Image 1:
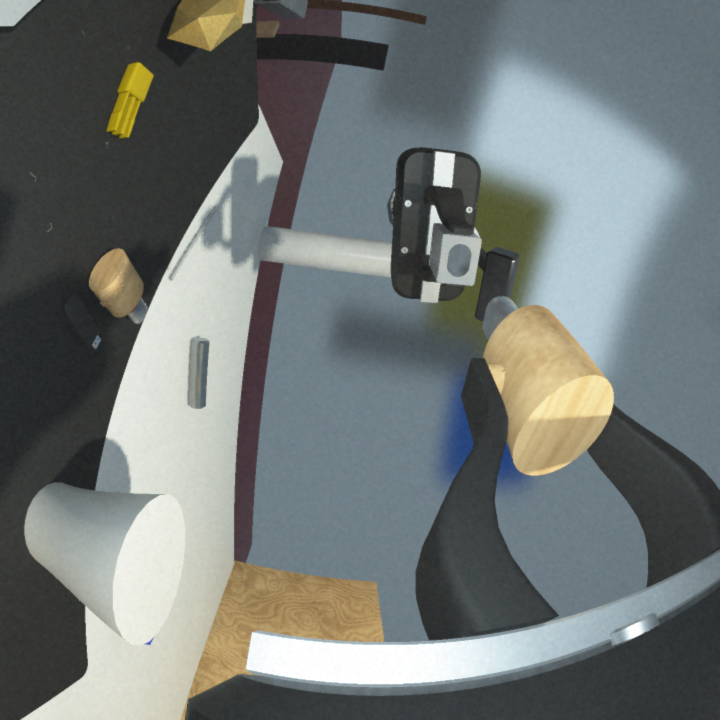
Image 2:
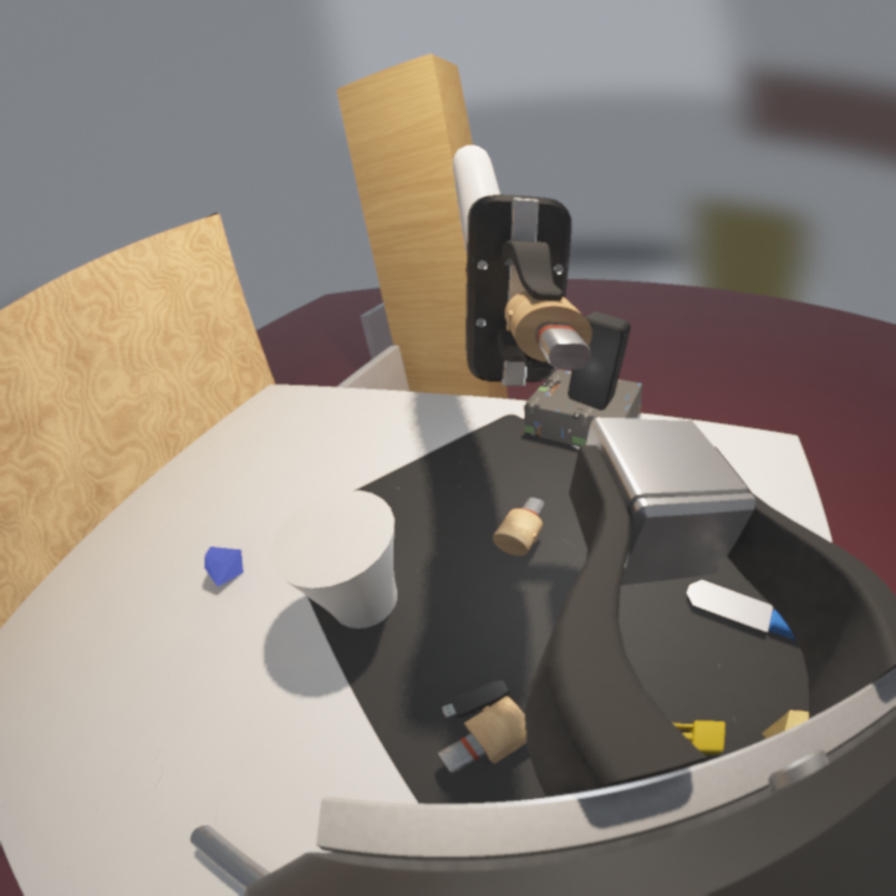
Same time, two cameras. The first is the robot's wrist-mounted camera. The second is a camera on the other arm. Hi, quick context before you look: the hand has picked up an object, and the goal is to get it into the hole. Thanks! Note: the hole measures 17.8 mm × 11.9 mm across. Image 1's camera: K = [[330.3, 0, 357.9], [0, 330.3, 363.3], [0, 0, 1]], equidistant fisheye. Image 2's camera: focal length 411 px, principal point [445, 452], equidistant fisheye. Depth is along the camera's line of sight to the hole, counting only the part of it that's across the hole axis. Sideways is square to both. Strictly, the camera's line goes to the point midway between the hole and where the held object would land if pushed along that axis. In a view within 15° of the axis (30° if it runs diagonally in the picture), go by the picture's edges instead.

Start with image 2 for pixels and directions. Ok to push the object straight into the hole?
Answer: Yes. It's lined up and straight, so slide it straight in.
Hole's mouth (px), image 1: [459, 260]
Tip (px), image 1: [497, 316]
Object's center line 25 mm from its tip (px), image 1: [523, 358]
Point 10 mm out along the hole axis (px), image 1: [463, 267]
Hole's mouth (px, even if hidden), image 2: [635, 456]
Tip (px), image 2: [569, 356]
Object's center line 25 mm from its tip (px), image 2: [553, 333]
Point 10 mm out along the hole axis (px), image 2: [621, 433]
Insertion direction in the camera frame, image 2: [0.00, 0.57, -0.82]
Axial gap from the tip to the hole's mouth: 60 mm
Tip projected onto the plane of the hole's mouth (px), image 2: [635, 456]
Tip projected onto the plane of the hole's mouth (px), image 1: [459, 260]
